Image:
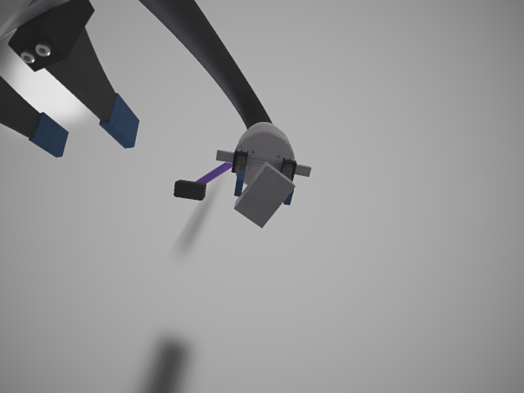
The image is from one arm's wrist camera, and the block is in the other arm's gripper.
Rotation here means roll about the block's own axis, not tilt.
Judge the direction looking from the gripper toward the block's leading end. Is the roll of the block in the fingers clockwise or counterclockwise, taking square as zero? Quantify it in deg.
counterclockwise, 26.5°
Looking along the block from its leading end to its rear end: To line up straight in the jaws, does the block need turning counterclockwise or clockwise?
counterclockwise
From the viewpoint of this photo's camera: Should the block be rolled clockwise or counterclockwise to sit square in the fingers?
counterclockwise
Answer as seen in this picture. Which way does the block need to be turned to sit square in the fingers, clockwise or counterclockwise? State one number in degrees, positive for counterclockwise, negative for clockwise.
+26.5
